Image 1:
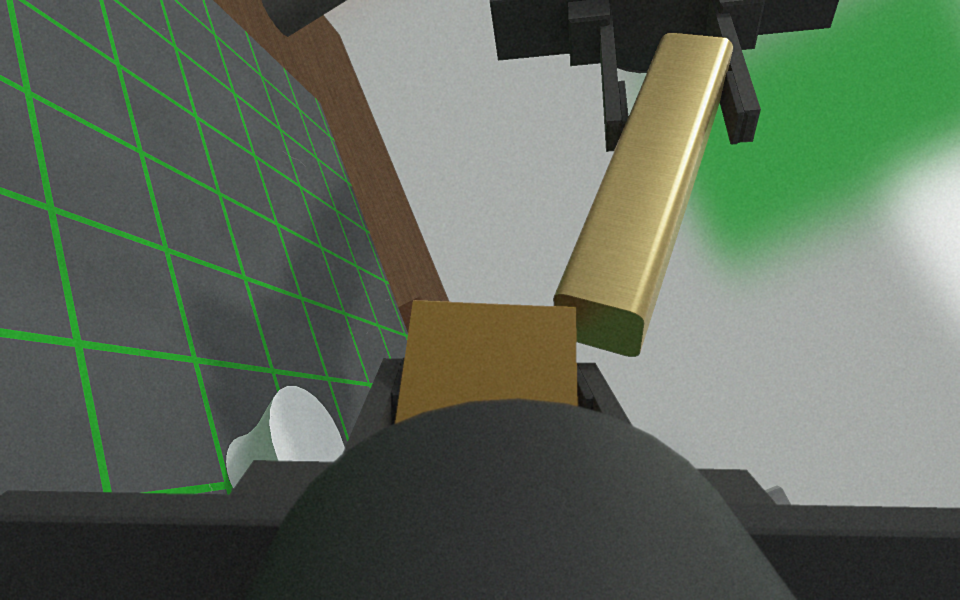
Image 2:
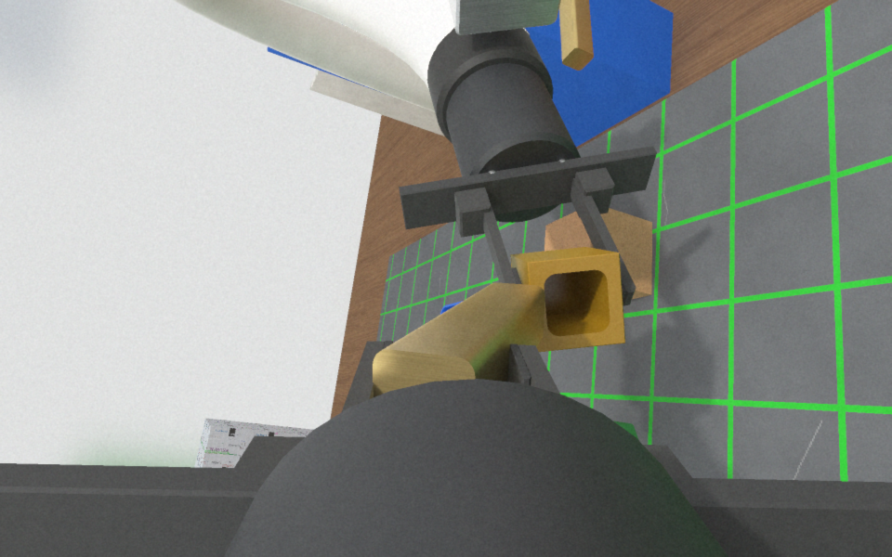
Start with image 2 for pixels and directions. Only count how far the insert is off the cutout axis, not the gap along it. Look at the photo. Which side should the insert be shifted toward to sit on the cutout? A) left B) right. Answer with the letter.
B
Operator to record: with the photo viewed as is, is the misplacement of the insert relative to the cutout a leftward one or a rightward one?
Leftward
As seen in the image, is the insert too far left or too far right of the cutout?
Too far left
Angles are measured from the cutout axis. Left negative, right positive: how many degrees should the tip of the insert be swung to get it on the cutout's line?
-19°
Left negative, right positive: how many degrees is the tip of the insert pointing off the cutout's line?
19°
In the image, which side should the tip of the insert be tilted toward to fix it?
Left
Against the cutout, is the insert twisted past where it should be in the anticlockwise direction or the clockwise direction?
clockwise
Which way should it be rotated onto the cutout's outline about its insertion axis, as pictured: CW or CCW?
CCW
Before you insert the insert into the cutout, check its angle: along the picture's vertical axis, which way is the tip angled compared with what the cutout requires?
Up
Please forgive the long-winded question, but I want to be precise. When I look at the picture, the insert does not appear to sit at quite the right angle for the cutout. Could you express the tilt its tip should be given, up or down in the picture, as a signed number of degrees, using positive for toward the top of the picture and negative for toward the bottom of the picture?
-2°
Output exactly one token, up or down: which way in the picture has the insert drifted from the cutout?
down
